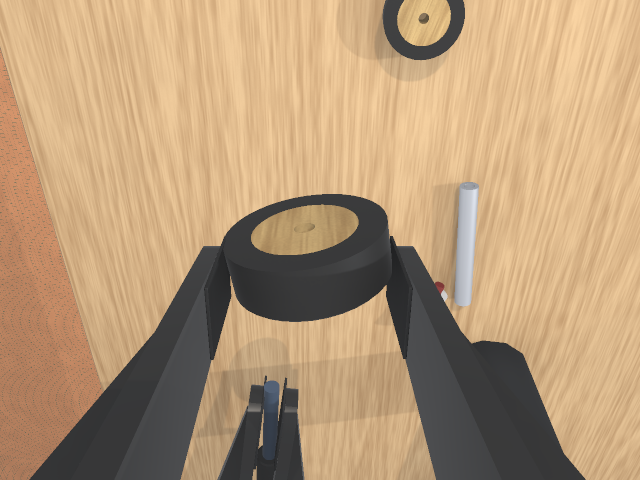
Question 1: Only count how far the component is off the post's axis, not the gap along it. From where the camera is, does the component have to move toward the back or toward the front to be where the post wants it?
back
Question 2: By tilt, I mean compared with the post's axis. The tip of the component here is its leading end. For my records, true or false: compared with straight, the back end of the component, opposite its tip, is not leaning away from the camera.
False
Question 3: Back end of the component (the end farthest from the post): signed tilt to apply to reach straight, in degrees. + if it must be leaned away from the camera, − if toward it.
-9°
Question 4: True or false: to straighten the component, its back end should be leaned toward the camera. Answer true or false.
true
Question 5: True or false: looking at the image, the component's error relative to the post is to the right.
True
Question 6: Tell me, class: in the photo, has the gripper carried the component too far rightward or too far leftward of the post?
It has carried it too far rightward.
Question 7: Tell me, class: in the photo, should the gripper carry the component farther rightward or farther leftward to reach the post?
It should carry it farther leftward.
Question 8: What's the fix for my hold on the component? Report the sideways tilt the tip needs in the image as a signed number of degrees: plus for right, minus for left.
-13°
